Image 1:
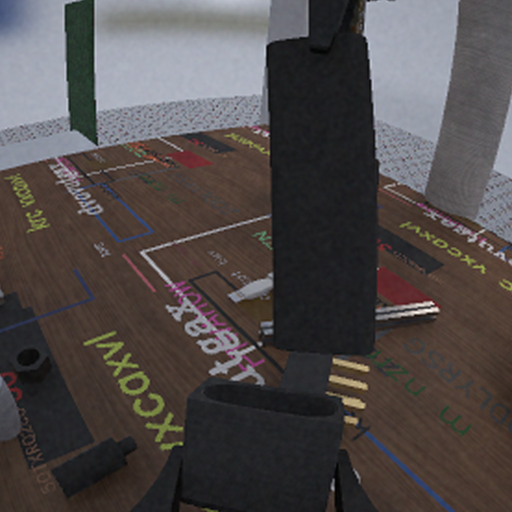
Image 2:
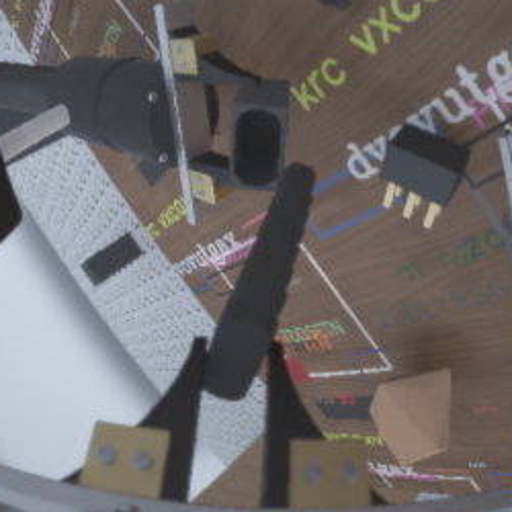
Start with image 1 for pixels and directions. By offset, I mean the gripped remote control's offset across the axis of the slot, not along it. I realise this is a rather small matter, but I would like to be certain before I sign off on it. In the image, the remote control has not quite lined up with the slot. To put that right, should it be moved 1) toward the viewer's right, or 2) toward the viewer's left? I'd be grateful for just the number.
2
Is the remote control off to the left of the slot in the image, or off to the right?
It's off to the right.
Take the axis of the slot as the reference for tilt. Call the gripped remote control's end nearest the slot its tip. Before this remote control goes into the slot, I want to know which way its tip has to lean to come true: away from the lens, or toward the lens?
Toward the lens
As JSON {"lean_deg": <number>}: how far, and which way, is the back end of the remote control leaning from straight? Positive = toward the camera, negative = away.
{"lean_deg": 6}
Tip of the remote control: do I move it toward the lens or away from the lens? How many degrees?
Toward the lens, 6°
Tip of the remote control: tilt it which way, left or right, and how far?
7° to the left
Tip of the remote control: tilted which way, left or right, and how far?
7° to the right
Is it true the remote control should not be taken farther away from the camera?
Yes
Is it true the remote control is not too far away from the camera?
No
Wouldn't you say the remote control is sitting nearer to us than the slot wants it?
No
